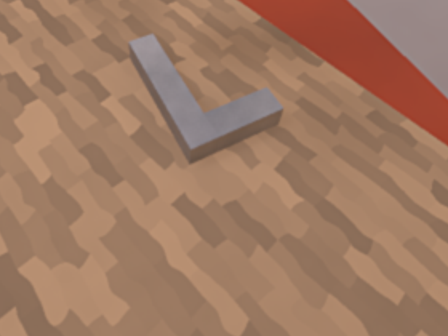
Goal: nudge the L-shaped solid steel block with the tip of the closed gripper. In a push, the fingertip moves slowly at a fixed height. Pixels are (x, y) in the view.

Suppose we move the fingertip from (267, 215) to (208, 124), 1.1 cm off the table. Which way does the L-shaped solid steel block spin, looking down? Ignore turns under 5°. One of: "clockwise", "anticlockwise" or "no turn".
no turn
